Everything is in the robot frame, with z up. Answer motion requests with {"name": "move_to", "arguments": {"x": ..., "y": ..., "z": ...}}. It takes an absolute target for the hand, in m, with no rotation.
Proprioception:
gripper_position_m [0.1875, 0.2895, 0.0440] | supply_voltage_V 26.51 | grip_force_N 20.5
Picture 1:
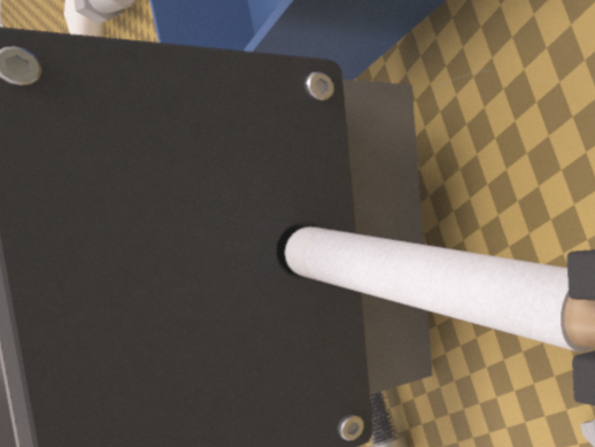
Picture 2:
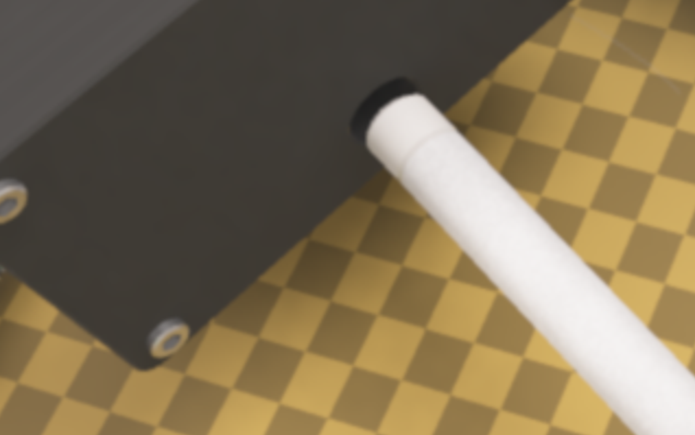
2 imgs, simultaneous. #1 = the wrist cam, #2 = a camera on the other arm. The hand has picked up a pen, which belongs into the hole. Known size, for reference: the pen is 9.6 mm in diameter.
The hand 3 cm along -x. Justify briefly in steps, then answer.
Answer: Now at [0.1875, 0.2895, 0.0440]
Move by [-0.0300, 0.0000, 0.0000]
x: 0.1875 - 0.0300 = 0.1575
y: 0.2895 + 0.0000 = 0.2895
z: 0.0440 + 0.0000 = 0.0440
Final answer: {"name": "move_to", "arguments": {"x": 0.1575, "y": 0.2895, "z": 0.0440}}
